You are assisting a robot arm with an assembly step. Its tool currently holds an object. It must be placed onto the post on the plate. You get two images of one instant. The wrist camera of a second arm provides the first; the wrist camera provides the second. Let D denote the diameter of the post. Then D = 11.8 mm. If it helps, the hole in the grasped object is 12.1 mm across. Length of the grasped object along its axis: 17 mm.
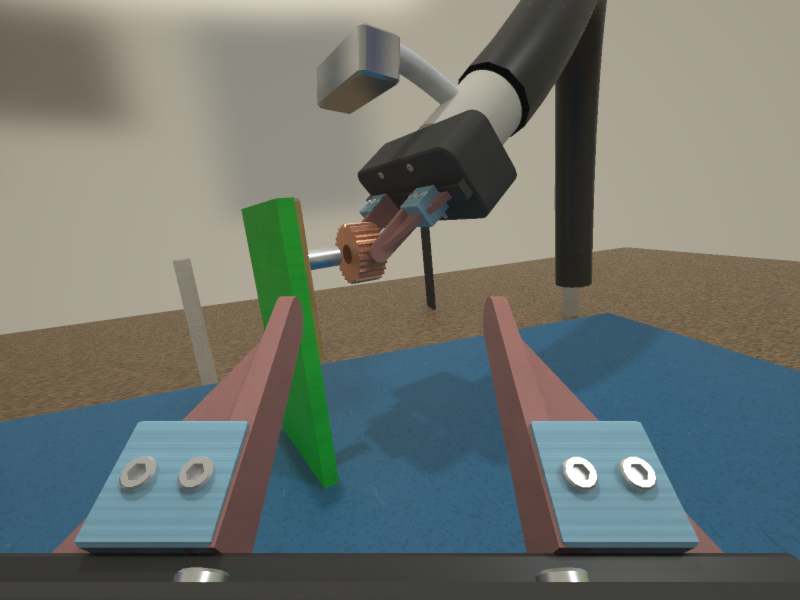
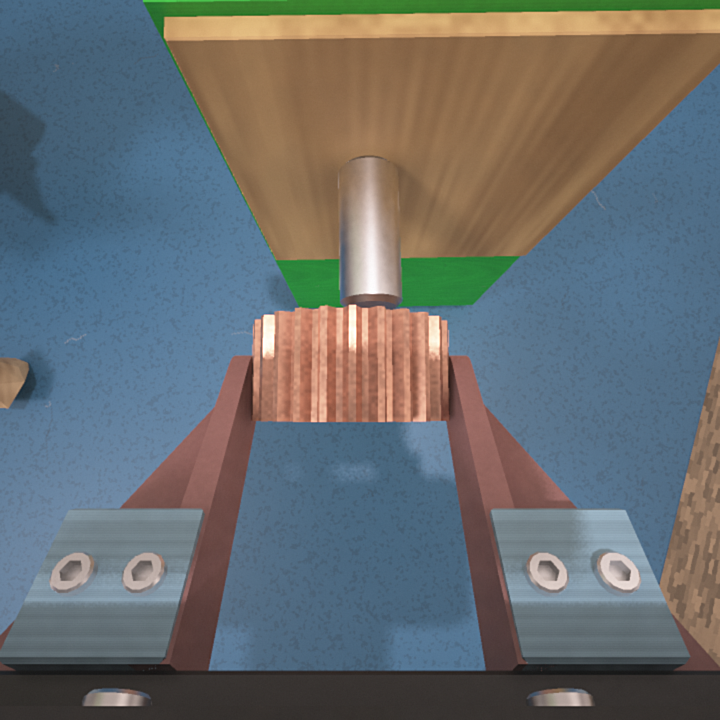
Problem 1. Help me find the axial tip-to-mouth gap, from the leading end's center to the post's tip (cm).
0.38 cm
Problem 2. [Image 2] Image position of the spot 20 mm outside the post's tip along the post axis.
(373, 414)
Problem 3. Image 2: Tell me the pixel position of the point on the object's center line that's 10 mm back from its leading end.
(351, 380)
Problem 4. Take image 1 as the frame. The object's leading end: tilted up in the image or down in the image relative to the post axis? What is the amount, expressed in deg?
Up, 1 degree
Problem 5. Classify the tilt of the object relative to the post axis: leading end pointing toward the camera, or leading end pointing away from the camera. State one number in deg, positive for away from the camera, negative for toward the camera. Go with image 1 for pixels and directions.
1
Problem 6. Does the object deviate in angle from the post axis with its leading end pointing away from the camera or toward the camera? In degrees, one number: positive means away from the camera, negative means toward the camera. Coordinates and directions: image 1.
1
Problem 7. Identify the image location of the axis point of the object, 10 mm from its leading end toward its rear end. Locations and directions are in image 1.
(362, 252)
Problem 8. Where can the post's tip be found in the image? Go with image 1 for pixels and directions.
(338, 255)
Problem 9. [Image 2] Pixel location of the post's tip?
(371, 307)
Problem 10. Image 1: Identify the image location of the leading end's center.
(347, 254)
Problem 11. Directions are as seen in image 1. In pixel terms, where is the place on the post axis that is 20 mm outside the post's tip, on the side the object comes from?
(368, 250)
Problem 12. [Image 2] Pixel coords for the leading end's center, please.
(351, 327)
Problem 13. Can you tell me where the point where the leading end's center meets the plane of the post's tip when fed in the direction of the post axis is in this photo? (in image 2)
(350, 307)
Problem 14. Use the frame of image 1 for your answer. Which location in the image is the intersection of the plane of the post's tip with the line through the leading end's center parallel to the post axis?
(341, 255)
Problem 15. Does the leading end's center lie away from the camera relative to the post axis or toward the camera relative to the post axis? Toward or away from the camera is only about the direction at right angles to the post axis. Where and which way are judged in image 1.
Toward
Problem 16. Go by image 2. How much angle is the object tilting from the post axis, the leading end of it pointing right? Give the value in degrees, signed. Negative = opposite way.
1
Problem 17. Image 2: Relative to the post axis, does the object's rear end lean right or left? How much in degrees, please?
Left, 1 degree
